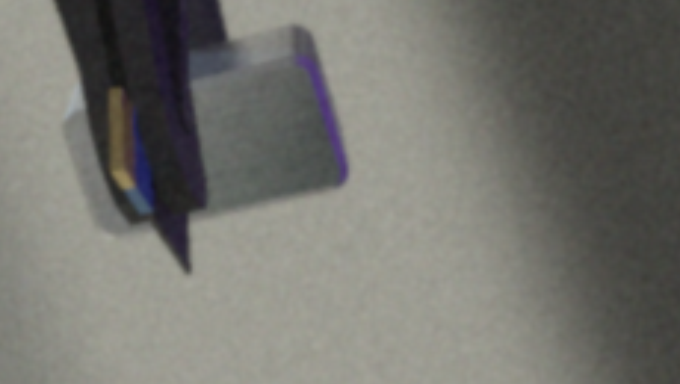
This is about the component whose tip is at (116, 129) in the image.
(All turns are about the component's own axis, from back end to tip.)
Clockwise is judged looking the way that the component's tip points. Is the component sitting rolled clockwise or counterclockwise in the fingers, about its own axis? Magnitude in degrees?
counterclockwise, 6.9 degrees

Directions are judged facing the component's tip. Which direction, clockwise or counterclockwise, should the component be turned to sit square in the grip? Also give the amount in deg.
counterclockwise, 6.9 degrees

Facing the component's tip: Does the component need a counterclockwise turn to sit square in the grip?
yes

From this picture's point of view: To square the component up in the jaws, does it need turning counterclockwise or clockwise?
counterclockwise
